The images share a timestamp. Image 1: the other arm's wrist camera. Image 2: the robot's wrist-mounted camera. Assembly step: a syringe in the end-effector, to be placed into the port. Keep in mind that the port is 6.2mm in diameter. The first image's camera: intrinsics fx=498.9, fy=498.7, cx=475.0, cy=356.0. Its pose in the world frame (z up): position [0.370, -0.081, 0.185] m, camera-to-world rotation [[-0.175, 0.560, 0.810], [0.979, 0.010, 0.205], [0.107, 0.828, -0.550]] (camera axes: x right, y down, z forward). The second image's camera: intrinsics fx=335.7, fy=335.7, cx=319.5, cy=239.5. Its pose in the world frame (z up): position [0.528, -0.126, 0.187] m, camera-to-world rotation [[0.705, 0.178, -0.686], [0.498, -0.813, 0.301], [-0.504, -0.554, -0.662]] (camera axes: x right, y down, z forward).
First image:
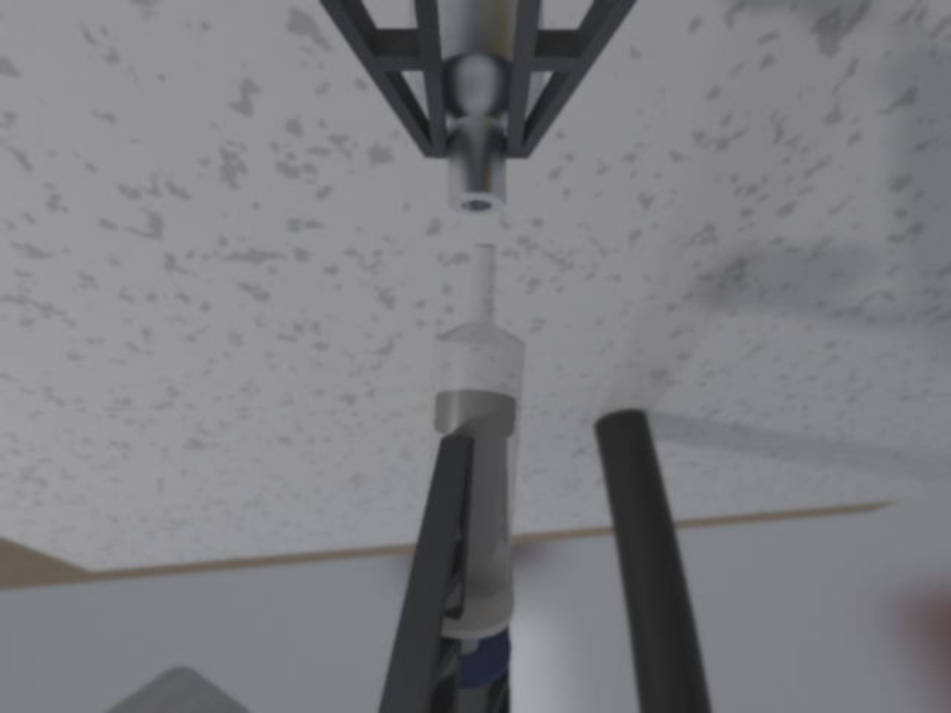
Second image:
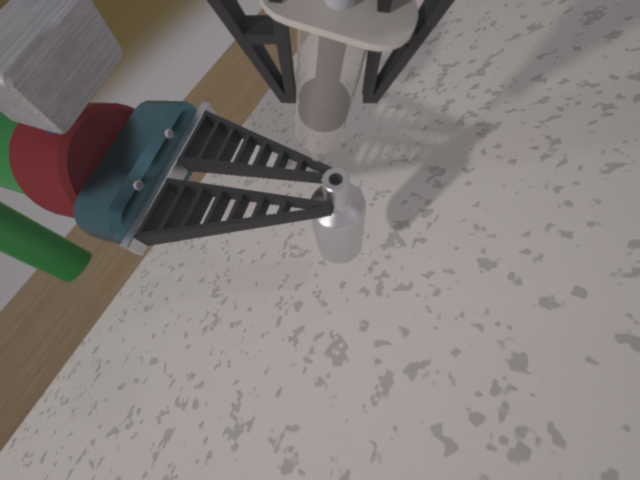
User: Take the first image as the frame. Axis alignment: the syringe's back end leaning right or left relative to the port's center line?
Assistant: Left
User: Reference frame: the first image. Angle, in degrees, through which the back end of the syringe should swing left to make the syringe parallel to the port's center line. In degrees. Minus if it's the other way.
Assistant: -4
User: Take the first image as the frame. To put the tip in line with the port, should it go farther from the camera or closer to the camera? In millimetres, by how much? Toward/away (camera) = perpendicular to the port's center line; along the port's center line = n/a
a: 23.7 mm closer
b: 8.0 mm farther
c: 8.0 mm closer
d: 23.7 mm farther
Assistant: b
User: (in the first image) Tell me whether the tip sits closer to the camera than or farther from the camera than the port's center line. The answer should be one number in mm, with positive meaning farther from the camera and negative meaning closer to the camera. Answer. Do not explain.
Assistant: -8.0
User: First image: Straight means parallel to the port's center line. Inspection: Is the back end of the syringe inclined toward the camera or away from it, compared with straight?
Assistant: The back end is inclined 11° away from the camera.
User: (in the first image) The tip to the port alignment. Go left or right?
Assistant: Left
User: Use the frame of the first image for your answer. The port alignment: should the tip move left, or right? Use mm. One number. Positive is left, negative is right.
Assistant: 1.5
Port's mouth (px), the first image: (477, 205)
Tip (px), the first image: (485, 245)
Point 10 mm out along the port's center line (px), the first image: (477, 255)
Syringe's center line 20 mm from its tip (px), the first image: (478, 355)
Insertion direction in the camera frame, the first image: [0.00, -1.00, 0.06]
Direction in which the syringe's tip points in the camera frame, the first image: [0.06, -0.99, -0.13]
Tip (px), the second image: (316, 157)
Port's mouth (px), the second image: (335, 179)
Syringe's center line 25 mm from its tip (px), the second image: (321, 117)
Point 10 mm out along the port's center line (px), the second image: (334, 164)
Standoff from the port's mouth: 10.3 mm
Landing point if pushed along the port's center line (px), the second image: (318, 172)
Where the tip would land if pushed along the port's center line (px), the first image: (485, 189)
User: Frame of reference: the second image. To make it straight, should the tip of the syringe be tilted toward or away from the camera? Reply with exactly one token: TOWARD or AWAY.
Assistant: TOWARD
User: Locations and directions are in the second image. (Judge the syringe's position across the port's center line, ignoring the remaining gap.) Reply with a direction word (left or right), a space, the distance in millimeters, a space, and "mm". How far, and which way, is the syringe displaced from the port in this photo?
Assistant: left 6.9 mm
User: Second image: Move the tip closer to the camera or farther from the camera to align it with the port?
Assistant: Closer
